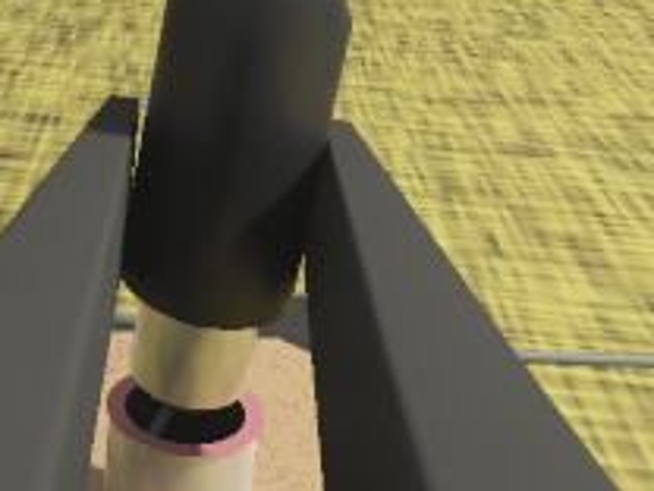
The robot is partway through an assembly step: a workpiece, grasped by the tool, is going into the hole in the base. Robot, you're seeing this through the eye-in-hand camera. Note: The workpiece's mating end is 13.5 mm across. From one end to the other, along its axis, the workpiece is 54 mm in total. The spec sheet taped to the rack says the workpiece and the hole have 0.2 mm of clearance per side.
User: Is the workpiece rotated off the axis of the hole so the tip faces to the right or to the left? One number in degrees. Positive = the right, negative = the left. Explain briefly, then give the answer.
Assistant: Tip at (184, 387)
30 mm back along its center line: (231, 148)
If it were straight, that would be at (211, 137)
The difference has a component of 21.5 px to the right
At about 9.15 px/mm, that's 21.5 / 9.15 = 2.3 mm
Its top leans asin(2.3 / 30) = 4° that way, so its tip points to the left
=> -4
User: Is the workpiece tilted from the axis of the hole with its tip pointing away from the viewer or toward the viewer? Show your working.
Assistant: Tip at (184, 387)
30 mm back along its center line: (231, 148)
If it were straight, that would be at (211, 137)
The difference has a component of 6.8 px toward the viewer
At about 3.19 px/mm, that's 6.8 / 3.19 = 2.1 mm
Its top leans asin(2.1 / 30) = 4° that way, so its tip points away from the viewer
=> away
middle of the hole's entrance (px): (184, 409)
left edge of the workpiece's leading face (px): (144, 378)
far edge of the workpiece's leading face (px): (187, 363)
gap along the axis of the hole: 2.1 mm
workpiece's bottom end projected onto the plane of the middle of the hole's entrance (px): (182, 404)
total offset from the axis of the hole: 1.1 mm
